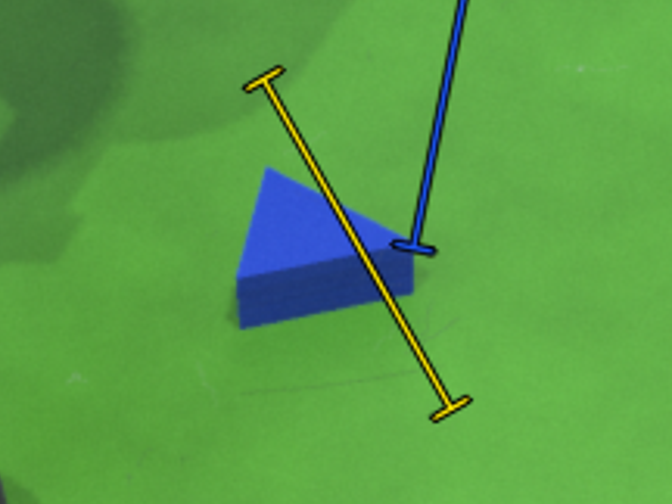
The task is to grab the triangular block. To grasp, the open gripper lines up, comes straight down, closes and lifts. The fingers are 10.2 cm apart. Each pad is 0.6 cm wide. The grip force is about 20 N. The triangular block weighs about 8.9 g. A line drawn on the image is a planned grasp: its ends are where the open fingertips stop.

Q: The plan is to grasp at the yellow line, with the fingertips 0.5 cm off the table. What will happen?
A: It's held firmly, and lifts cleanly.
